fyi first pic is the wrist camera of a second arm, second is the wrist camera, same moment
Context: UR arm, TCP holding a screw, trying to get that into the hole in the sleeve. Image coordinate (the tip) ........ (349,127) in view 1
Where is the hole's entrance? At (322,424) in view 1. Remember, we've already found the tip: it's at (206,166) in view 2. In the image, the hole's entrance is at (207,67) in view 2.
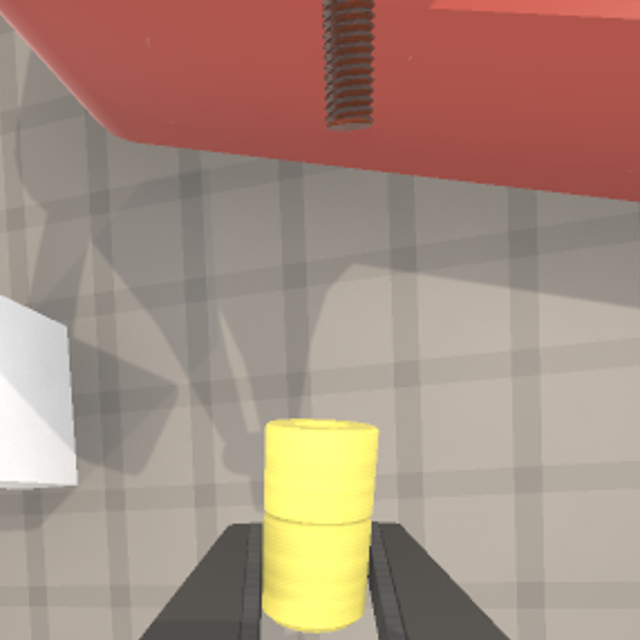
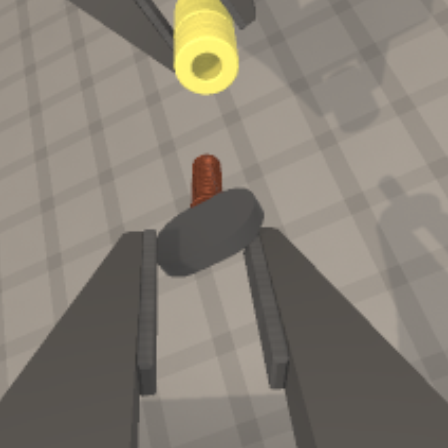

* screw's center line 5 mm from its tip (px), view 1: (348,63)
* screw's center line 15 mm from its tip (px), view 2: (206,217)
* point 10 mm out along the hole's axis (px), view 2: (209,96)
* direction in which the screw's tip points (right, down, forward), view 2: [0.00, -0.61, 0.80]
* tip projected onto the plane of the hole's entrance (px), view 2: (201,69)
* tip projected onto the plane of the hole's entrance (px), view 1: (332,425)

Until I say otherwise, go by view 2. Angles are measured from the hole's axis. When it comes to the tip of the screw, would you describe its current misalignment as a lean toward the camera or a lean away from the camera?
Away

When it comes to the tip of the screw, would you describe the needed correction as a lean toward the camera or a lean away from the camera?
Toward

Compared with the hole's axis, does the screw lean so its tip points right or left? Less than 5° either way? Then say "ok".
ok
